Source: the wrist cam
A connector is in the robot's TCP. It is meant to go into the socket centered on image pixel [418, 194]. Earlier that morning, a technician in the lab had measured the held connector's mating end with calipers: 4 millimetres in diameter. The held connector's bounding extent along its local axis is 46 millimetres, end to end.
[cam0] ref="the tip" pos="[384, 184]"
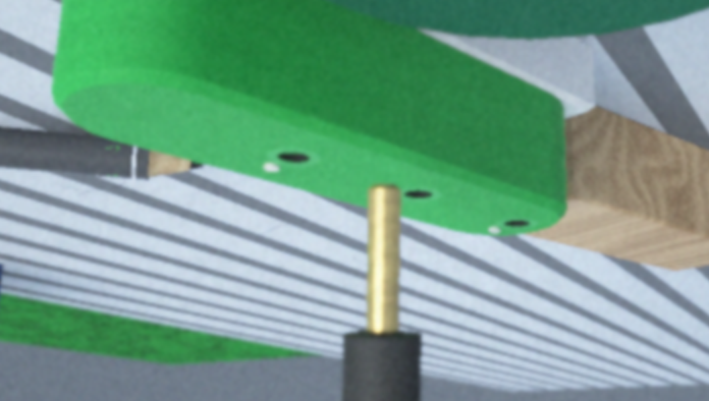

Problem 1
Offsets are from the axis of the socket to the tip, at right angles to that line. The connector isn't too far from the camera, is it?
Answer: No, it isn't.
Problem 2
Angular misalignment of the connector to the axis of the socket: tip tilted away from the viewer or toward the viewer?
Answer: Toward
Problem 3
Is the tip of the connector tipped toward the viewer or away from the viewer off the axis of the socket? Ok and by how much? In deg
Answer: Toward, 15 degrees
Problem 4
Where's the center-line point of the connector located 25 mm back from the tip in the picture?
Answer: [381, 392]
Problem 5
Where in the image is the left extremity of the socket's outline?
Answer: [403, 193]
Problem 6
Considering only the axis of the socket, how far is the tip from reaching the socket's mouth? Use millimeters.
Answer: 6 mm
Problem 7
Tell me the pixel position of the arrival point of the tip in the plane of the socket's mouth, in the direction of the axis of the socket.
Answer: [386, 133]
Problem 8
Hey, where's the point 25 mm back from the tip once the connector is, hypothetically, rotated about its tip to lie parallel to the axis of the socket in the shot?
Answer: [379, 395]
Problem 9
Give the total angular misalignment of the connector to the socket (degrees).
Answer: 15 degrees
